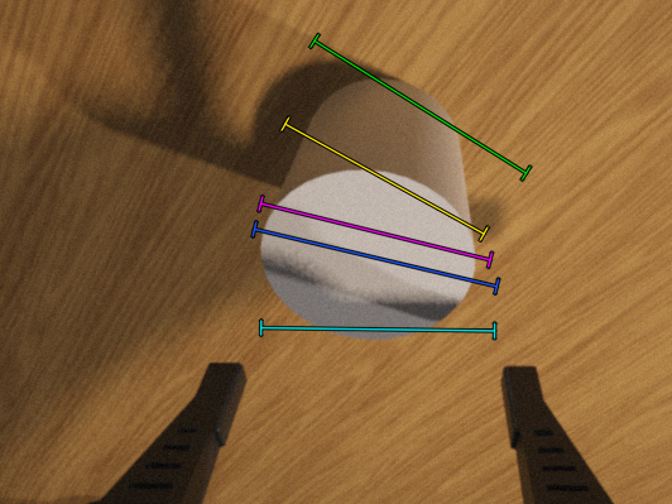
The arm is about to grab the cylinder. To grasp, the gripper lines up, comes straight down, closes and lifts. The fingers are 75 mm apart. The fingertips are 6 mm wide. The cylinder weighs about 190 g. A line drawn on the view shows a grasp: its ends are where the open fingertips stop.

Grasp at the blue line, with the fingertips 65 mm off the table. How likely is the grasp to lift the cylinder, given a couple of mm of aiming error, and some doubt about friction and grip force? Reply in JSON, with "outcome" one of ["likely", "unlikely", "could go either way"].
{"outcome": "likely"}
